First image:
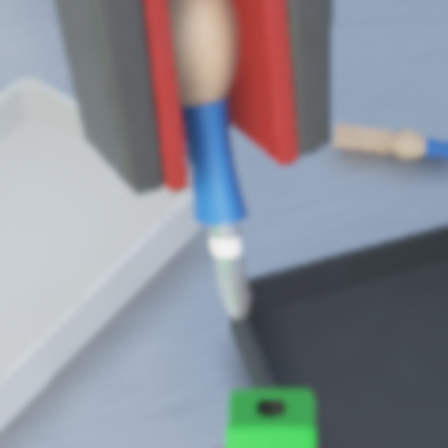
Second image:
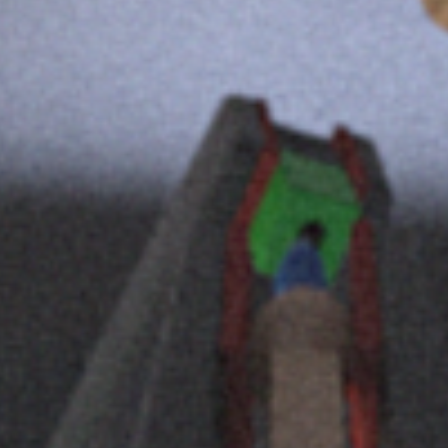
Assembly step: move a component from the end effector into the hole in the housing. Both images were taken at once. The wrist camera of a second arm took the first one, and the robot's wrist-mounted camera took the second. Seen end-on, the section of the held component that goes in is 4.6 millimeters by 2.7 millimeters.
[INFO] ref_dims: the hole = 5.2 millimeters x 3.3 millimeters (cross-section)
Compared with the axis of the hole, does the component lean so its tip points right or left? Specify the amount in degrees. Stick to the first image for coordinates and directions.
9° right
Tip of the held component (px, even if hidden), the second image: [300, 252]
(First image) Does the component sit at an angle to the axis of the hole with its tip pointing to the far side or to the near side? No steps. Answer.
Near side
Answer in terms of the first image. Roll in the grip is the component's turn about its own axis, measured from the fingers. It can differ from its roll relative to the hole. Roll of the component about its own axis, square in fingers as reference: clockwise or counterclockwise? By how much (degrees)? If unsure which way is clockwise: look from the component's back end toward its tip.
Unclear from this view: somewhere between 26° clockwise and 3° counterclockwise. I'd look again from closer, or from another side.
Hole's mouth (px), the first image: [271, 407]
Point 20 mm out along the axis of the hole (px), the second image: [337, 313]
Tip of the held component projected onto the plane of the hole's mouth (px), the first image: [240, 401]
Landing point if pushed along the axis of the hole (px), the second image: [288, 217]
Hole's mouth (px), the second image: [309, 239]
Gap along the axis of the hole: 10 mm
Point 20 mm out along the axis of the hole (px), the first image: [271, 230]
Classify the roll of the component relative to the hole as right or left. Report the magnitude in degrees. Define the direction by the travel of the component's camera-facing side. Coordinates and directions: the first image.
Hard to tell from this view: probably between 0° and 29° right. I'd look again from closer, or from another side.
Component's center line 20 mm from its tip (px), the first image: [206, 133]
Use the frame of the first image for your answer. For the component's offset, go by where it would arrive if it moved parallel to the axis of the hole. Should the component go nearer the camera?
Yes
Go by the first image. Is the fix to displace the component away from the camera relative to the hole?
No
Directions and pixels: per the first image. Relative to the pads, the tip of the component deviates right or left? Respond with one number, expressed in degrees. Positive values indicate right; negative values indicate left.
0
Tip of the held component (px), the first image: [239, 315]
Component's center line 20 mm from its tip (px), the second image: [301, 316]
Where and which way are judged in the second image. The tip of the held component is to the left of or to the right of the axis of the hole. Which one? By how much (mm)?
2 mm left
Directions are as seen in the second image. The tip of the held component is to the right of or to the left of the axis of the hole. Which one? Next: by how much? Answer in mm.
2 mm left
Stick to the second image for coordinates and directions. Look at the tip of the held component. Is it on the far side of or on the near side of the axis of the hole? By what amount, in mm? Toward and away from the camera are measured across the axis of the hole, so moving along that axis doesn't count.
4 mm to the near side
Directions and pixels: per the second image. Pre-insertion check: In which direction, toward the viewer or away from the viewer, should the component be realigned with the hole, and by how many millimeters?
Away from the viewer, 4 mm
